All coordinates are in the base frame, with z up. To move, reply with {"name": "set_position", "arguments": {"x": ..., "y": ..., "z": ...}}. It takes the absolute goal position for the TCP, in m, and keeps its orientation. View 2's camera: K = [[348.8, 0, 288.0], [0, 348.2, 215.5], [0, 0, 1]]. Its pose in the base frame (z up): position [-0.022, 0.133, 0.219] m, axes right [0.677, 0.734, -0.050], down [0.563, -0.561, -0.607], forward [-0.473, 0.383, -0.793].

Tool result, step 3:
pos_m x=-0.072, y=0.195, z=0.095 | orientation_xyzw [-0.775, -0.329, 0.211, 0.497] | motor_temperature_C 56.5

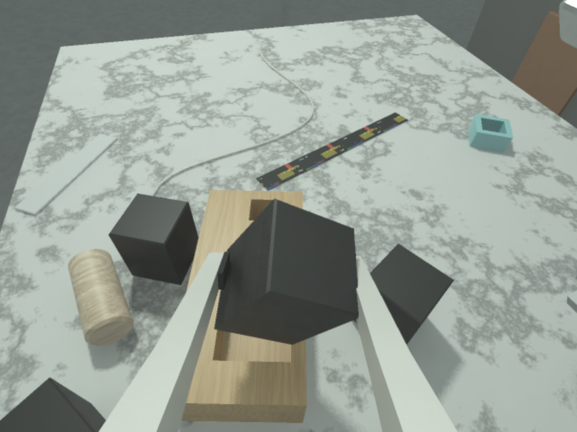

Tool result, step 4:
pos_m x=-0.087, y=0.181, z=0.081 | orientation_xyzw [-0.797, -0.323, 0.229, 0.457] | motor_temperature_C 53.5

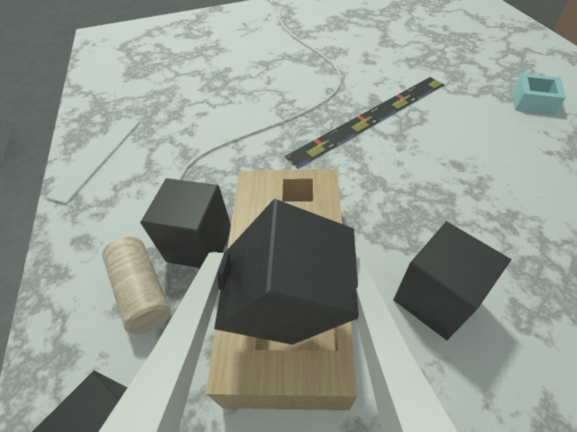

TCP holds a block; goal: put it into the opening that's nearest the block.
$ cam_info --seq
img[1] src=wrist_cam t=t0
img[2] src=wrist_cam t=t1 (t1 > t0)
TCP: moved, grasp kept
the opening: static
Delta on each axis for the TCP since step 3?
x=-0.015, y=-0.014, z=-0.014
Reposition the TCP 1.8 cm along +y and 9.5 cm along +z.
{"name": "set_position", "arguments": {"x": -0.087, "y": 0.199, "z": 0.176}}
